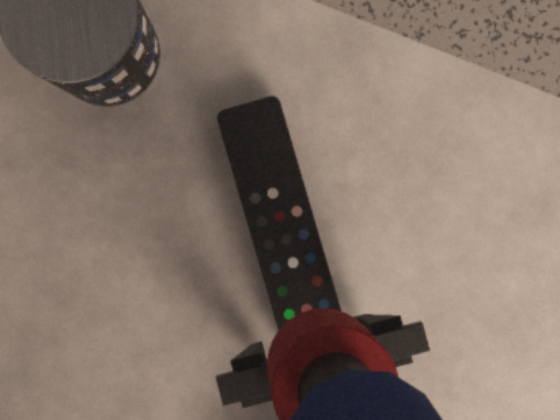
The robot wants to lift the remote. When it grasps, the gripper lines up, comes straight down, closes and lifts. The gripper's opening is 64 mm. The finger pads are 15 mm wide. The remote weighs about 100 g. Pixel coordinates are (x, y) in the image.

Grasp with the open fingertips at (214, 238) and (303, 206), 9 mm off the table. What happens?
A finger hits the remote on the way in.
